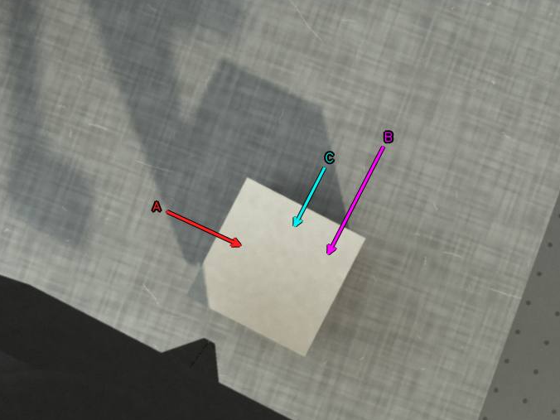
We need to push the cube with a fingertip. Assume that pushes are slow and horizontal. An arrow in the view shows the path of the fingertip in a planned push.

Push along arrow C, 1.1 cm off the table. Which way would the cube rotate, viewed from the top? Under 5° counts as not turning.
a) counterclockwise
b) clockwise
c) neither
c

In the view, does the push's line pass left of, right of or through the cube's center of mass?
Through it

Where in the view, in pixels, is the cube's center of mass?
[277, 263]

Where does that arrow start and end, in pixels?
From [324, 168] to [295, 225]
